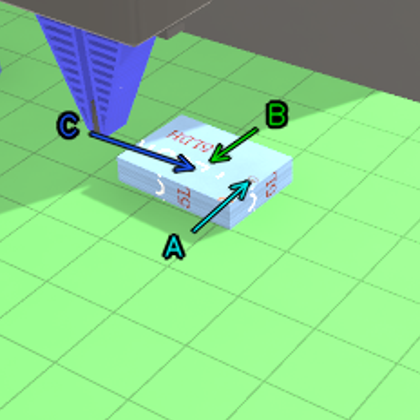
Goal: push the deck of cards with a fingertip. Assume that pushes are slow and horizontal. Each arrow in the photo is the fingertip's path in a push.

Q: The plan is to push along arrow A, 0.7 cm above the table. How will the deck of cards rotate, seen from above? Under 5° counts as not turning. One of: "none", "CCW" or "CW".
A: CCW
